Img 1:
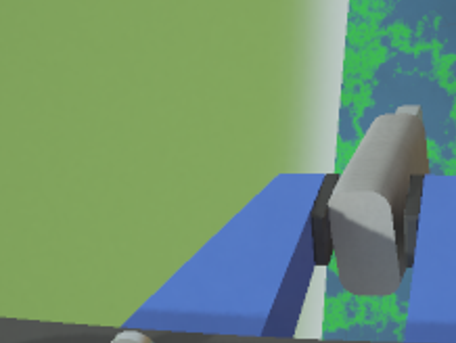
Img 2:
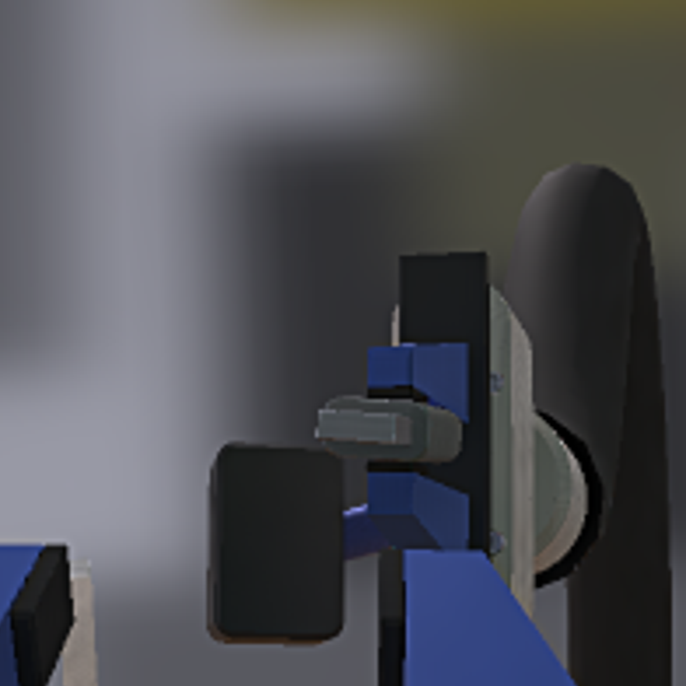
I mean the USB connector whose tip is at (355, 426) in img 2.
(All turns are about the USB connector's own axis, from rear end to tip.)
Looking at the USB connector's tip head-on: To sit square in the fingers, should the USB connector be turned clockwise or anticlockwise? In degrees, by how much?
anticlockwise, 6°

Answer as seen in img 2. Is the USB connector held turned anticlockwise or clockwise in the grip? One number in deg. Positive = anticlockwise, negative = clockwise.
-6

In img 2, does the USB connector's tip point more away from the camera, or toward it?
toward

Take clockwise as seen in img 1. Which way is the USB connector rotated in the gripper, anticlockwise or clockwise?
anticlockwise

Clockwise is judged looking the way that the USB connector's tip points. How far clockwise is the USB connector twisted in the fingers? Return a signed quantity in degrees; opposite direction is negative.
-6
